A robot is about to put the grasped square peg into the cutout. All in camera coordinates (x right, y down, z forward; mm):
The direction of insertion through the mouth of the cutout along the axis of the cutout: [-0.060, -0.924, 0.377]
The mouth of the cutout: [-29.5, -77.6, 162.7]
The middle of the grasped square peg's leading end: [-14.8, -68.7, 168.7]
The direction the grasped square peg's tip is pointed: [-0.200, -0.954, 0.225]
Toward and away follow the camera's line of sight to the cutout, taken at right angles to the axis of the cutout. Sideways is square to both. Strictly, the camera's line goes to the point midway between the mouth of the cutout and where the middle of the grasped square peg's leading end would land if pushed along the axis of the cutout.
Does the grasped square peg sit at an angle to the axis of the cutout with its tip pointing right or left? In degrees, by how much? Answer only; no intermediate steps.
9° left
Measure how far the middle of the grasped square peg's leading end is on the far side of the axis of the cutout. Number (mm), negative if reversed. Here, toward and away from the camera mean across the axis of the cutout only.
7.2
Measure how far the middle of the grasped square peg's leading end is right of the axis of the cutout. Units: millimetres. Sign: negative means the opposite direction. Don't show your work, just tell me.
15.3
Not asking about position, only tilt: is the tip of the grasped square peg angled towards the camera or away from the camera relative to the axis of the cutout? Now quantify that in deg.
8° towards
